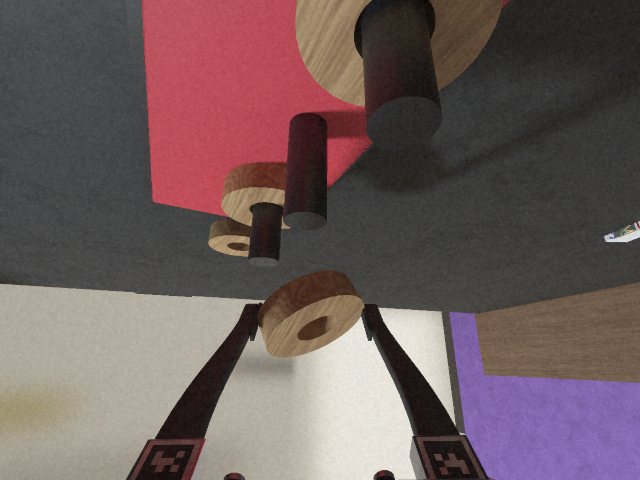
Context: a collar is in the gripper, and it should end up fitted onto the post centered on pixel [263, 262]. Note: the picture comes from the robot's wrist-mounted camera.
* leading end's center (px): [306, 303]
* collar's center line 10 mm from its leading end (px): [312, 318]
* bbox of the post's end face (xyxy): [247, 257, 279, 266]
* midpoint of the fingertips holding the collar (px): [311, 307]
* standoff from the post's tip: 23.6 mm
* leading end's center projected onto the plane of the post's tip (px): [307, 263]
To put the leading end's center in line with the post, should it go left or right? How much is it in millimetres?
left, 25.6 mm
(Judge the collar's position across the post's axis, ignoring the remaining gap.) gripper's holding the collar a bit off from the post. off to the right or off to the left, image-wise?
to the right
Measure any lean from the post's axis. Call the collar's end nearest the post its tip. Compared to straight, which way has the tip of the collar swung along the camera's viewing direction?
Away from the camera
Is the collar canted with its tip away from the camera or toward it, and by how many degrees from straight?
Tip away from the camera, 22°
